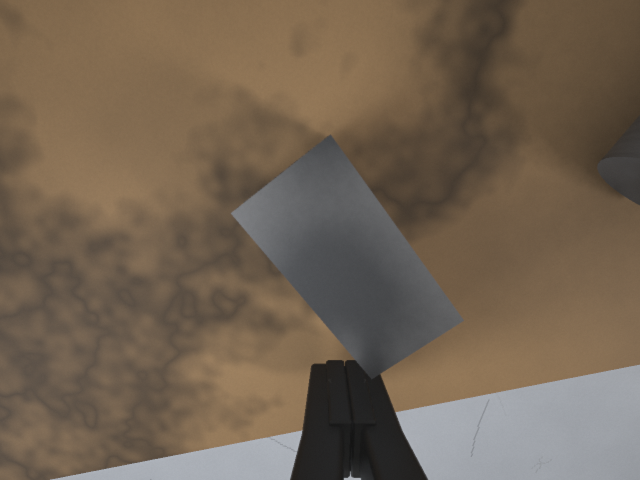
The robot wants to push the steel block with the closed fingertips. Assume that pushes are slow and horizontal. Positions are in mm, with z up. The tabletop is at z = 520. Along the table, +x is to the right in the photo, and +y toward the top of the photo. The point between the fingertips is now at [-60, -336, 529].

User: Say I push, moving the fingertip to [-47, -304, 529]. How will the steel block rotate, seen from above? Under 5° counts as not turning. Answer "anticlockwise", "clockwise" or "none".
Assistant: anticlockwise

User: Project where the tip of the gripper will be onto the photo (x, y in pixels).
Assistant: [387, 297]

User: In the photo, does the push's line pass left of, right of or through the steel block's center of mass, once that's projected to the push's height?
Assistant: Right of it

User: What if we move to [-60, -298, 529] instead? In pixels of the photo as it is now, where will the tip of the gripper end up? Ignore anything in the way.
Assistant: [346, 279]

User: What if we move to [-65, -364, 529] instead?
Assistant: [326, 451]

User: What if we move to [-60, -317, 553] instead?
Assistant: [352, 383]
